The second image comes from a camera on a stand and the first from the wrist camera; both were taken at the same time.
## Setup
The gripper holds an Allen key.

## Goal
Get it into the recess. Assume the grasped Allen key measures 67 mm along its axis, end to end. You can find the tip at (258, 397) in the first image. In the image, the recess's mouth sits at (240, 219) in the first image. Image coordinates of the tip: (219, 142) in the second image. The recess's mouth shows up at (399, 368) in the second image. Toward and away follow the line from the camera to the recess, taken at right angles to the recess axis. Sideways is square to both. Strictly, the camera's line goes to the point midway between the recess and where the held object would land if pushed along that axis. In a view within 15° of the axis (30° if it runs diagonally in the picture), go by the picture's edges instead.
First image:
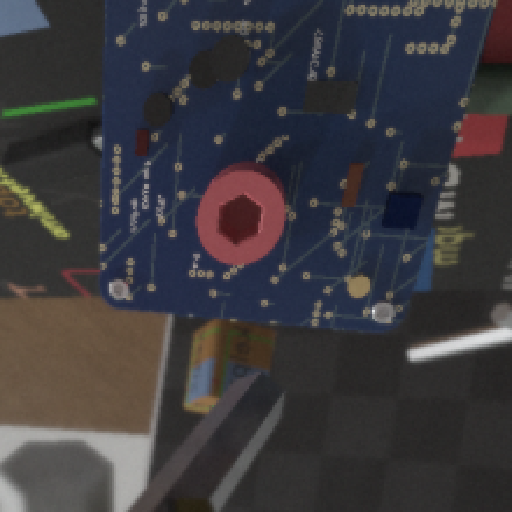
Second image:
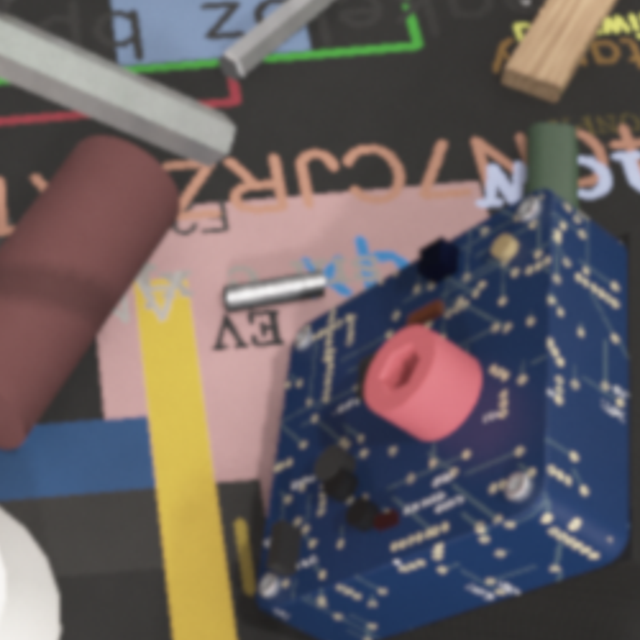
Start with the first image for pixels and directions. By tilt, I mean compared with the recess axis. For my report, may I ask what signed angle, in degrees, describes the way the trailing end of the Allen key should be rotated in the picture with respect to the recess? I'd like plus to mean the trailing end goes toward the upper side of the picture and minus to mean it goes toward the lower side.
+2.1°
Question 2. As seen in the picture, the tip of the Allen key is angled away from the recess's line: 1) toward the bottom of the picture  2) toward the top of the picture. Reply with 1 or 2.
2
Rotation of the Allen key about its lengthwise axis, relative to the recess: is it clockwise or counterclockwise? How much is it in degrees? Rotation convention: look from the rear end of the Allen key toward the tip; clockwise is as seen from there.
counterclockwise, 1.3°
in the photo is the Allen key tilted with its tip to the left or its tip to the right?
right
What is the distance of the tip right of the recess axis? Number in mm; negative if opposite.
+8.2
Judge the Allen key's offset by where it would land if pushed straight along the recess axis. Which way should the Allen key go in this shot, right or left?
It should go left.
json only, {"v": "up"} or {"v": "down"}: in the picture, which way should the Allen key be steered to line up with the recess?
{"v": "up"}
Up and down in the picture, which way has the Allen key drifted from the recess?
Down
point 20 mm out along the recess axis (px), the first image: (233, 241)
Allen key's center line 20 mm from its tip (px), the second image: (126, 100)
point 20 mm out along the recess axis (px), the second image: (321, 319)
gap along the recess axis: 58.0 mm
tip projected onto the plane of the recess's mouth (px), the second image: (458, 303)
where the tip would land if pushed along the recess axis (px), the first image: (269, 290)
